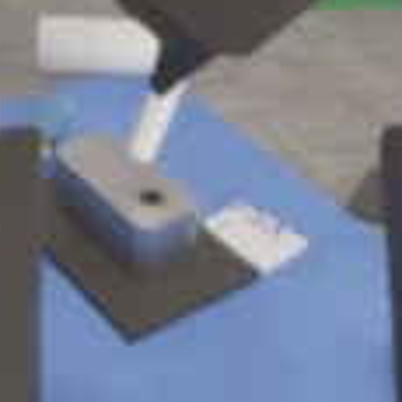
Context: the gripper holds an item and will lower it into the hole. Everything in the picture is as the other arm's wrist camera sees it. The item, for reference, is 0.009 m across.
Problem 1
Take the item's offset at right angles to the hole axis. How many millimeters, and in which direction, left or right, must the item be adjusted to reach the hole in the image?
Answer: 4.9 mm, right
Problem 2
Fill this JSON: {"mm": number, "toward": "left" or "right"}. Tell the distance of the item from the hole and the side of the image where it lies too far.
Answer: {"mm": 4.9, "toward": "left"}
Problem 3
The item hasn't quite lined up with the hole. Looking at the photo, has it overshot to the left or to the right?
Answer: It has overshot to the left.
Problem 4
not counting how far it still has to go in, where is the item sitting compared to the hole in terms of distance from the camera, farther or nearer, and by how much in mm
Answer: farther, 13.0 mm
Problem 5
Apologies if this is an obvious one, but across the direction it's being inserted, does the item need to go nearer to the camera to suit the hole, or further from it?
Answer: nearer
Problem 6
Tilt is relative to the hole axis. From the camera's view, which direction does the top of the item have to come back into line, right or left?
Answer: Left
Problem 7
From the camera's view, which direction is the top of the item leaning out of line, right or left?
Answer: Right
